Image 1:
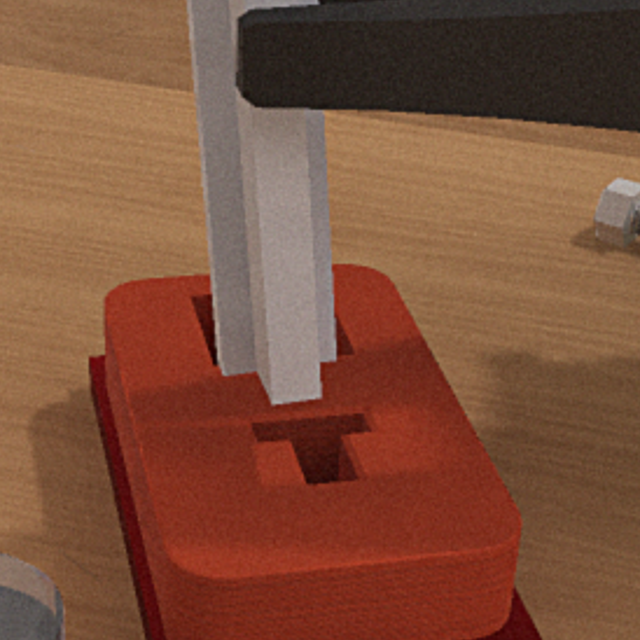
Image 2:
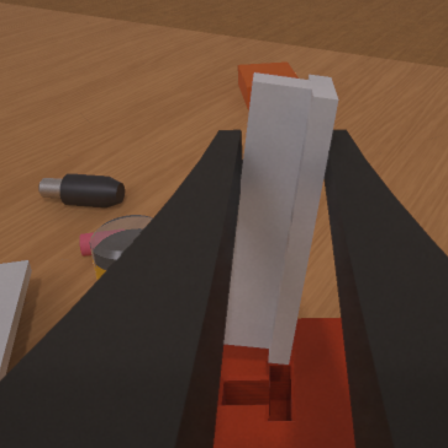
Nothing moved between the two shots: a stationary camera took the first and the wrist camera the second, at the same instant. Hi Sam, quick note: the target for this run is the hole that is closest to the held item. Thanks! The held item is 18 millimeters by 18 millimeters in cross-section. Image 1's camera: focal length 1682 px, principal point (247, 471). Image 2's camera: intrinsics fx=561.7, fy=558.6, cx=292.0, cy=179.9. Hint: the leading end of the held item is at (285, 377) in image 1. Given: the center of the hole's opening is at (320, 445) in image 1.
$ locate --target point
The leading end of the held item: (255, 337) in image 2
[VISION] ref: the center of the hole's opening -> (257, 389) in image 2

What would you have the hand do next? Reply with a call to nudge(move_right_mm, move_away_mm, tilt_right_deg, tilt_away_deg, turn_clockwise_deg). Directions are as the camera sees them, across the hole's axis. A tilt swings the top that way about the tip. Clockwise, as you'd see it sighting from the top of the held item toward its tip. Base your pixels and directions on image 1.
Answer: nudge(5.9, 1.7, 6, -7, -1)
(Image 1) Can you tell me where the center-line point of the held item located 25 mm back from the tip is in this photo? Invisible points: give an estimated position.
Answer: (274, 222)
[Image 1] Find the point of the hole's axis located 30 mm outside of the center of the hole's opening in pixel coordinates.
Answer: (329, 277)
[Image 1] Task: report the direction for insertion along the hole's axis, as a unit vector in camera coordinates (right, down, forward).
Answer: [-0.02, 0.82, 0.57]
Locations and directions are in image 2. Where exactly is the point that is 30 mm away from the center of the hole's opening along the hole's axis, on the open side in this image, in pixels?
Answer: (253, 306)
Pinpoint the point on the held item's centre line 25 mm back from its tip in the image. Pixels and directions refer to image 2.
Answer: (267, 261)
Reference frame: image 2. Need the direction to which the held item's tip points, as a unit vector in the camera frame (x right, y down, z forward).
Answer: [-0.14, 0.90, 0.42]
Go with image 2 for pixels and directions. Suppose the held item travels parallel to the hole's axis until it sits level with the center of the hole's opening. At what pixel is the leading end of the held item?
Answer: (256, 372)
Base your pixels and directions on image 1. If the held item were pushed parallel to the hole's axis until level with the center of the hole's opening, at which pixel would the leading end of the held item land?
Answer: (282, 449)
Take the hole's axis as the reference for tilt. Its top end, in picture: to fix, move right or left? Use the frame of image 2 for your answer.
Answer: left
